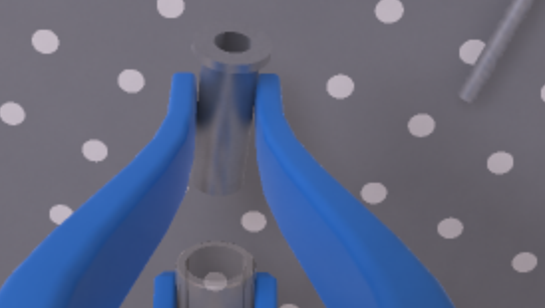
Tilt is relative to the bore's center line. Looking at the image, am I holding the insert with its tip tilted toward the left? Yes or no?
Yes

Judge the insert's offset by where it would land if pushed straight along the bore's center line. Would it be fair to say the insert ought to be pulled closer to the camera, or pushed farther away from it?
pulled

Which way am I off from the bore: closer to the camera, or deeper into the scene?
Deeper into the scene.

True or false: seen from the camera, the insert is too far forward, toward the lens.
False

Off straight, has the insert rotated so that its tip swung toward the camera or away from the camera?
Away from the camera

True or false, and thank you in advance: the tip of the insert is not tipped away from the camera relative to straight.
False
